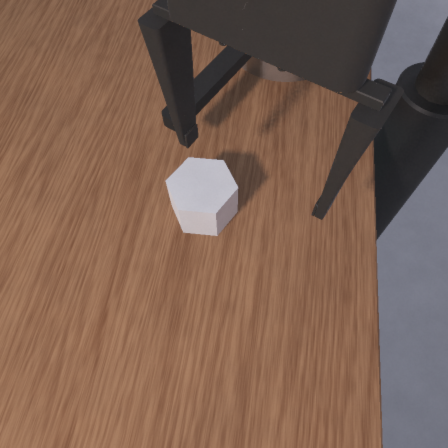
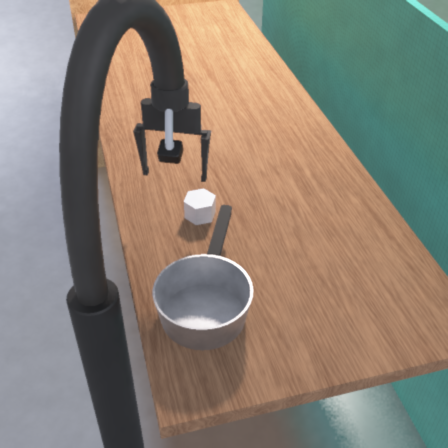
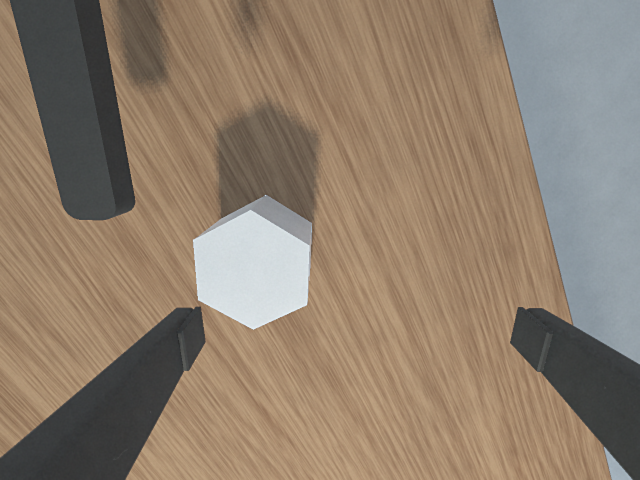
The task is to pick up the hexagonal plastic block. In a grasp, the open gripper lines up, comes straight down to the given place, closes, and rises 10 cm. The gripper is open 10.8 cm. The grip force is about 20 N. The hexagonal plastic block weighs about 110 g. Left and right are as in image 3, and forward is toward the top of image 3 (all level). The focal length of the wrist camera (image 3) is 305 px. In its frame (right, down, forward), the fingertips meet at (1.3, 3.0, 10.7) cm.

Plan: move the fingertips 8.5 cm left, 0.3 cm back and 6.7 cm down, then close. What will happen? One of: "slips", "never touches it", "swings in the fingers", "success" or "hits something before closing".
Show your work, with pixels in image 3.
Open fingertips: (98, 261) and (288, 261)
Their height above the table: 2.5 cm
Way in: a finger hits the hexagonal plastic block at (288, 286).
Answer: hits something before closing

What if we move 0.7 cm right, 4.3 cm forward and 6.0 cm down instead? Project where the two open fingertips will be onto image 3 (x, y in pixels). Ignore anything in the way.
(252, 180) and (471, 180)
